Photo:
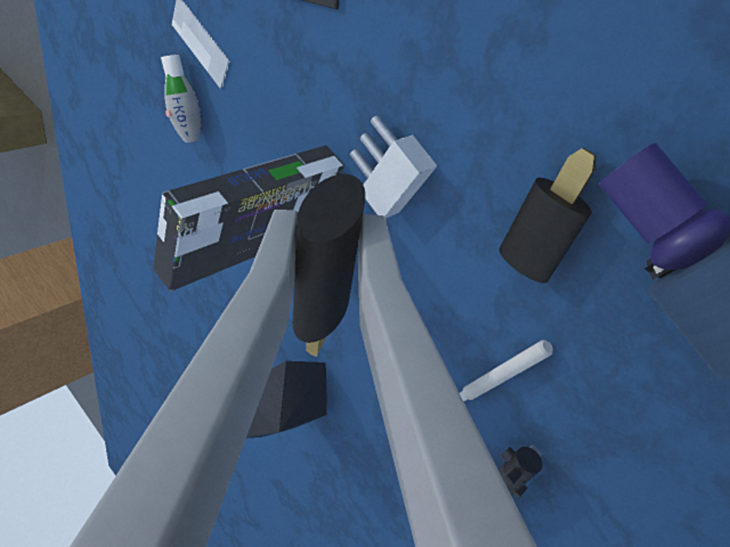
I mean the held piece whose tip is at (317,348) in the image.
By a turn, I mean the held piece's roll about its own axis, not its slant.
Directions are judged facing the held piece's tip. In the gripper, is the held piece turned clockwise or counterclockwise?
counterclockwise
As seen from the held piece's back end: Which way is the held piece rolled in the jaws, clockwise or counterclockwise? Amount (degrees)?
clockwise, 20°
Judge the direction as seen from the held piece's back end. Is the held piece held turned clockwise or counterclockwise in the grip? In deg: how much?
clockwise, 20°
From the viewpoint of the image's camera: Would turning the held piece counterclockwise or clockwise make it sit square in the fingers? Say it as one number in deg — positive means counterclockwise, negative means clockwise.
20
